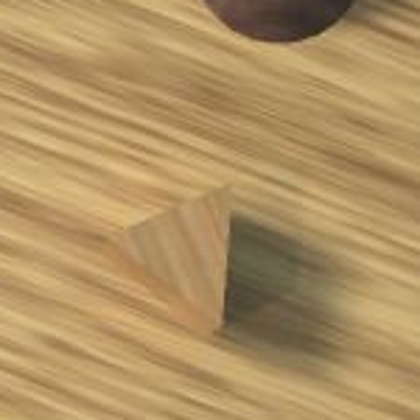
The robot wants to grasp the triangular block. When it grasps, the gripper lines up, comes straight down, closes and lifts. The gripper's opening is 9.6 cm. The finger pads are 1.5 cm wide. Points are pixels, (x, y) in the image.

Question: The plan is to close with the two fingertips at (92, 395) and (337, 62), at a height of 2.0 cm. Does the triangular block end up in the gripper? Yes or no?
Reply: Yes
